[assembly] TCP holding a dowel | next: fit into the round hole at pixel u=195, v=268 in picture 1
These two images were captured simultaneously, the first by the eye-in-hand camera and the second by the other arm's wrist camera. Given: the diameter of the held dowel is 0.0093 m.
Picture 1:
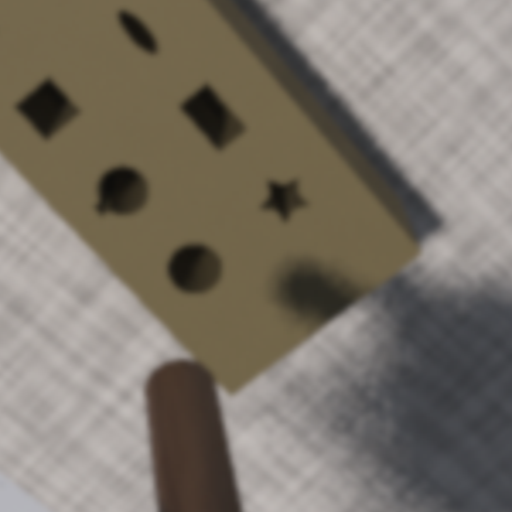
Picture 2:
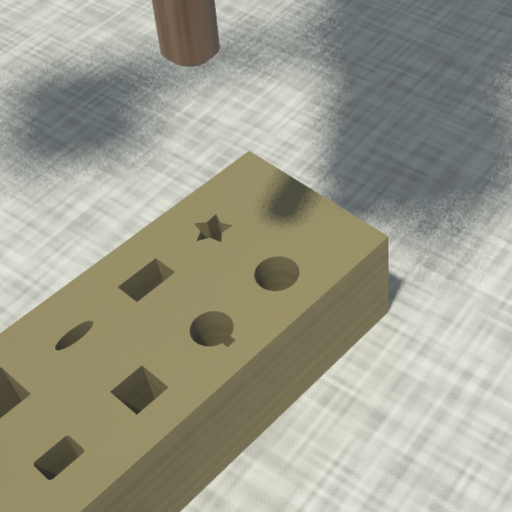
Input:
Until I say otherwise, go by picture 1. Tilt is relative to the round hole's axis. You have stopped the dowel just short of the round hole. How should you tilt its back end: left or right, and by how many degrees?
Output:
Left, 6°
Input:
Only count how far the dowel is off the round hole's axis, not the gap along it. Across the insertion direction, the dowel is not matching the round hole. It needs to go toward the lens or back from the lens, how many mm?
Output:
Back from the lens, 8.1 mm.
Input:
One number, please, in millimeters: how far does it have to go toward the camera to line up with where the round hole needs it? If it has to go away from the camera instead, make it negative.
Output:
-8.1 mm
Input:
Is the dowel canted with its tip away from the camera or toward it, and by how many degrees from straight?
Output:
Tip toward the camera, 3°
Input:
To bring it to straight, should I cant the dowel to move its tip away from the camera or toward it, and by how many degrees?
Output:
Tip away from the camera, 3°
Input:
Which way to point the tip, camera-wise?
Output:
Away from the camera.
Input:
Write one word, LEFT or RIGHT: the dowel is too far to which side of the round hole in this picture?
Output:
LEFT
